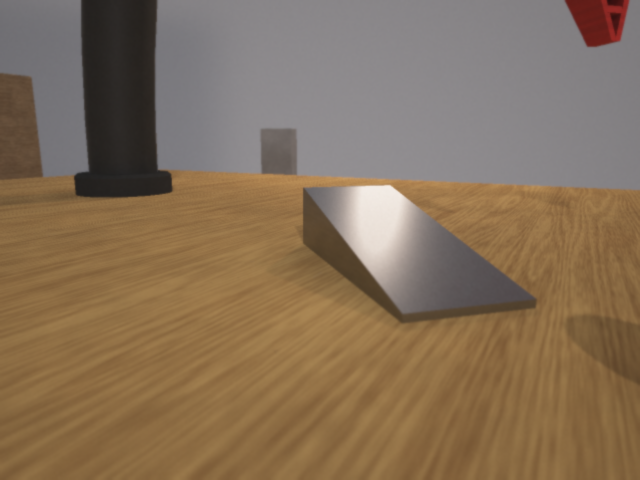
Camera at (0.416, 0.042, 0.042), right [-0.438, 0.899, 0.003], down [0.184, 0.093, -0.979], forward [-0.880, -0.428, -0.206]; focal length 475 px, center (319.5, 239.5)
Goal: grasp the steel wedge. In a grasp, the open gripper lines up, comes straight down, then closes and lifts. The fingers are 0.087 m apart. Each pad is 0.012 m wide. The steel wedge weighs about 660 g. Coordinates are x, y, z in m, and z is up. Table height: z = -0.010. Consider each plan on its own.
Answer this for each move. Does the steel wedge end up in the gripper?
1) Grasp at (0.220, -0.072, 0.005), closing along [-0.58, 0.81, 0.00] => No.
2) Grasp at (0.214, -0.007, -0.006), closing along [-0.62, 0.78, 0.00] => Yes.
